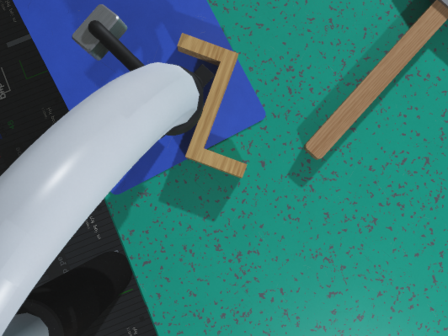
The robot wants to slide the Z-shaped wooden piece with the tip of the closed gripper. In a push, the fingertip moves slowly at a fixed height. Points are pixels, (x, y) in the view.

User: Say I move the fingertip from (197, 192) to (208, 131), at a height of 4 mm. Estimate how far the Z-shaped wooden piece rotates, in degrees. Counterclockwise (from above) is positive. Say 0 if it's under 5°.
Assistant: 0
